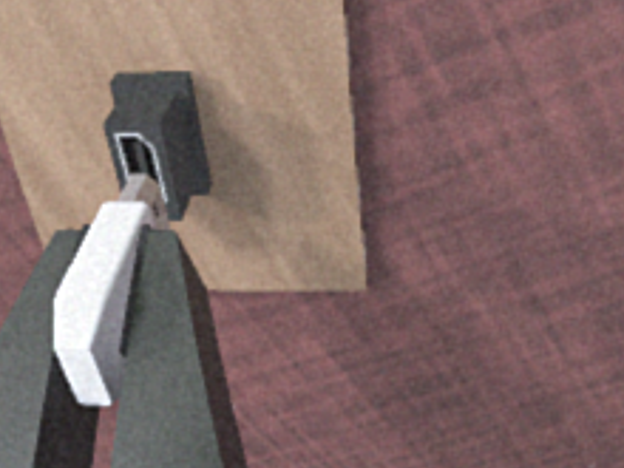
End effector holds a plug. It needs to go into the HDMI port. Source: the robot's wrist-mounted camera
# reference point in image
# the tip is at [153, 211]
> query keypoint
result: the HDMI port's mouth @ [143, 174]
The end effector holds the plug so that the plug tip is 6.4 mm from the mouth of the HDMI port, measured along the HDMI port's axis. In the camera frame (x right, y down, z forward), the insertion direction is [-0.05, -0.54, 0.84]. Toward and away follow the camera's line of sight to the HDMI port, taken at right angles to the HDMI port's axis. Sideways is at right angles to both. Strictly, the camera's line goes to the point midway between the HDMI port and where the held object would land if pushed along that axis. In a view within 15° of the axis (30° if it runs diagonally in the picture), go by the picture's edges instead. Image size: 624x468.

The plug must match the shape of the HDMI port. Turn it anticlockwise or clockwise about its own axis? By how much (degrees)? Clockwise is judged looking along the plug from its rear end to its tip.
0°
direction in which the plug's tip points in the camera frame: [-0.06, -0.51, 0.86]
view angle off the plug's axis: 40°
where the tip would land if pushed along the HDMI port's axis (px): [164, 187]
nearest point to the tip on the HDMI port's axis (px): [131, 198]
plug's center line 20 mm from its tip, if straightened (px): [117, 298]
